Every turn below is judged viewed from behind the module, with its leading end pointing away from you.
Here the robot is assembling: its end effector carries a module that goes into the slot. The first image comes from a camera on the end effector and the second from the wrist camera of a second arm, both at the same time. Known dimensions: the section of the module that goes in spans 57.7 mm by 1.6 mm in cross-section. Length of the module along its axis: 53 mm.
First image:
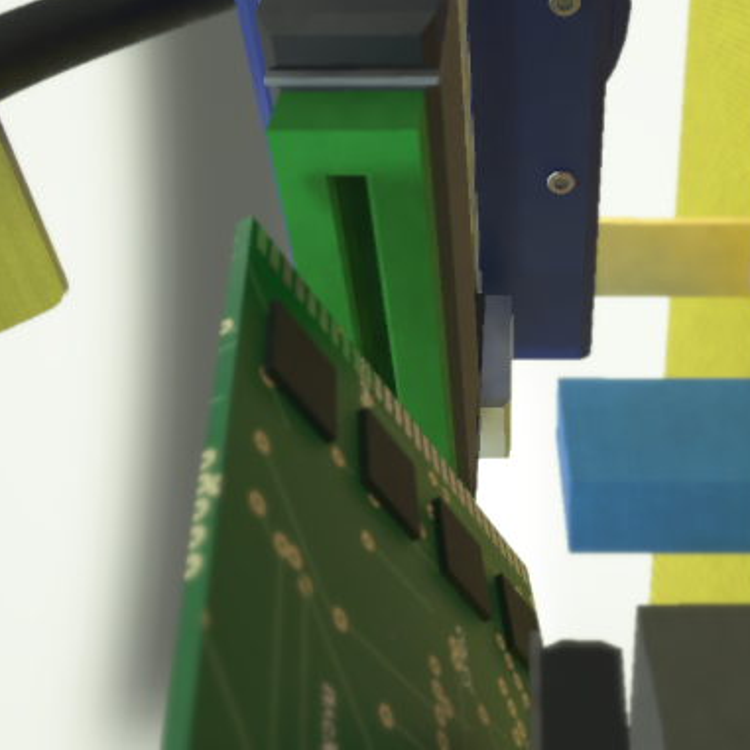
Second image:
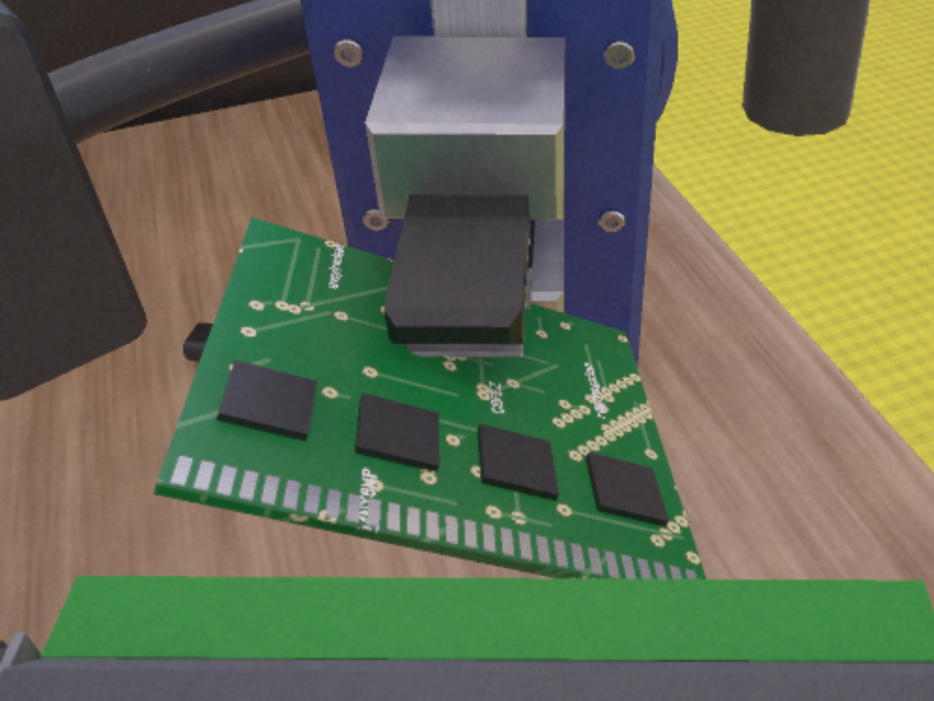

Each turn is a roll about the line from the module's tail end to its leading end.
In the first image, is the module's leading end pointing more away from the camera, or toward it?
away
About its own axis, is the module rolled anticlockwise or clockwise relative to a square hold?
anticlockwise
